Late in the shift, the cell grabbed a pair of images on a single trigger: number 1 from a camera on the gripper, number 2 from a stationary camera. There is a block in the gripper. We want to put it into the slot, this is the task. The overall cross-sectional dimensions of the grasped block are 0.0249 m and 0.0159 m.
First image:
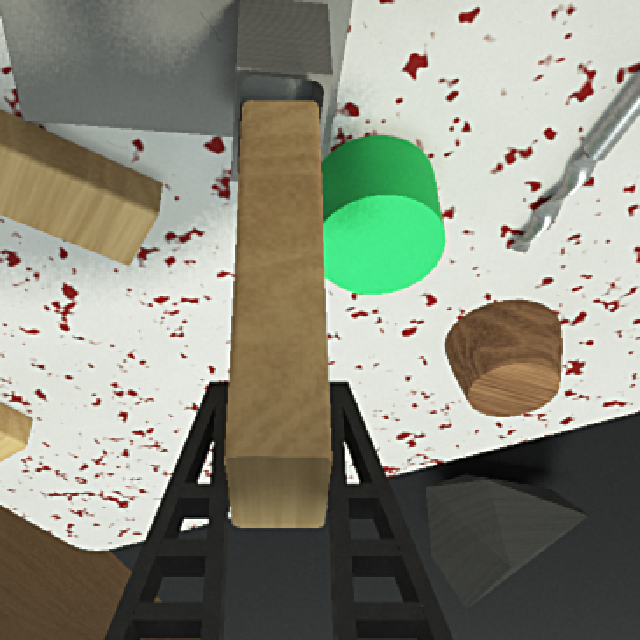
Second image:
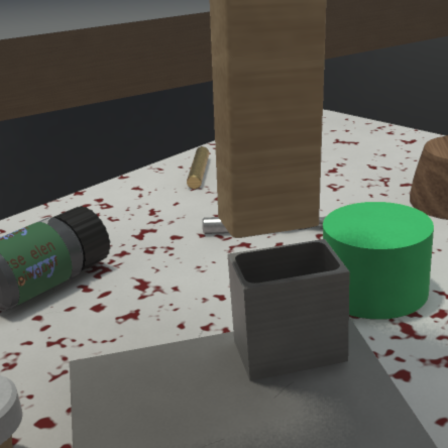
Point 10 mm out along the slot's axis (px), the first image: (278, 159)
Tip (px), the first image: (280, 150)
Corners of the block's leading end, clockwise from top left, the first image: (241, 100), (319, 100), (314, 195), (246, 195)
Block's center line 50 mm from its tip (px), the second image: (267, 32)
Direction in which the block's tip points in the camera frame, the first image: [0.00, -0.84, 0.54]
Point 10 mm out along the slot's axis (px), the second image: (285, 230)
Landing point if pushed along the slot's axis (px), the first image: (280, 113)
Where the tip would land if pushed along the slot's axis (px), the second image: (270, 264)
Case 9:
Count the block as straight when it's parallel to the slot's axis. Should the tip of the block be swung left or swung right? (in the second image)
It should be swung right.
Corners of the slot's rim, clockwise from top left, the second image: (232, 254), (322, 240), (343, 268), (247, 284)
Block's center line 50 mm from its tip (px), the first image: (279, 328)
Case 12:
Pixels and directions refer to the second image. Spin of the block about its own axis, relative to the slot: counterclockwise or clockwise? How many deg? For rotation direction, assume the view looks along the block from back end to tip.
Counterclockwise, 5°
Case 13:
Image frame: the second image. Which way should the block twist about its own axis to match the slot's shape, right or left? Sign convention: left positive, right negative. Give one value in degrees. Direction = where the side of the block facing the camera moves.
5
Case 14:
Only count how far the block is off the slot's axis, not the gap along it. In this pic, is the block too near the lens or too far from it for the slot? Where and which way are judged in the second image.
Too near
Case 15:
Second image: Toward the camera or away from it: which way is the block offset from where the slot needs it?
Toward
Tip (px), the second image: (268, 220)
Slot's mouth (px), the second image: (286, 261)
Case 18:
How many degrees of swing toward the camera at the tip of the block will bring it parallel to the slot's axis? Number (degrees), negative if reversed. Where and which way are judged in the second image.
0
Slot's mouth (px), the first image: (278, 132)
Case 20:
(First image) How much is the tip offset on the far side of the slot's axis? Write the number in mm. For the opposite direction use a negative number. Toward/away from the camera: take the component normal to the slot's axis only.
-4.9
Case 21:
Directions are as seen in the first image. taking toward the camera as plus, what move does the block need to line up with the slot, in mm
-4.9 mm
